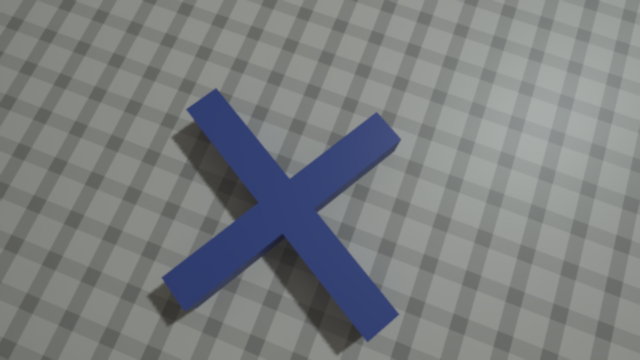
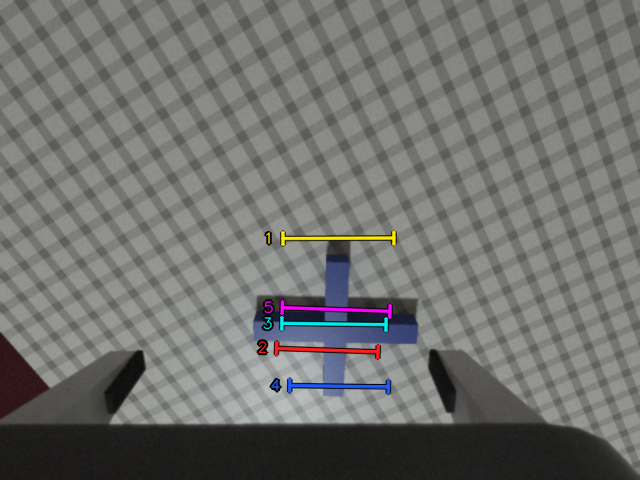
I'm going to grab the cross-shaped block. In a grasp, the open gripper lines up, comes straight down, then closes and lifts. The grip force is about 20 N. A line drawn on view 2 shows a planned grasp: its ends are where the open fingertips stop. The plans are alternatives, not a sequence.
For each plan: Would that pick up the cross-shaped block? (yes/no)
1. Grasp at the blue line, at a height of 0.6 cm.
yes
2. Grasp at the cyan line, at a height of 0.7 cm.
no
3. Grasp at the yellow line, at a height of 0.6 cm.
no
